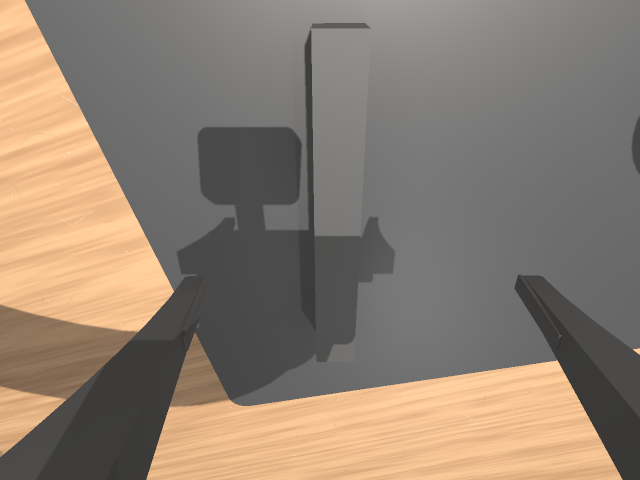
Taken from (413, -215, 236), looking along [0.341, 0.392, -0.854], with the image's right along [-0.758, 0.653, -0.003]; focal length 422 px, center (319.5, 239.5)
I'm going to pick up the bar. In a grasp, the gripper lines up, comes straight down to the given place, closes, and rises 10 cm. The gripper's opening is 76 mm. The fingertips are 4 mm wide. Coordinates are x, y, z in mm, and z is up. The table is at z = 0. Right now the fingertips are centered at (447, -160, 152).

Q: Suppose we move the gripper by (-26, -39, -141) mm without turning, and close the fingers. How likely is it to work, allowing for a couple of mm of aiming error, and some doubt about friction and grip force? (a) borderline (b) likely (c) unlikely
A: a

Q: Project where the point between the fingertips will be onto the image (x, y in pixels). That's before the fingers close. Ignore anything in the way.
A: (330, 23)
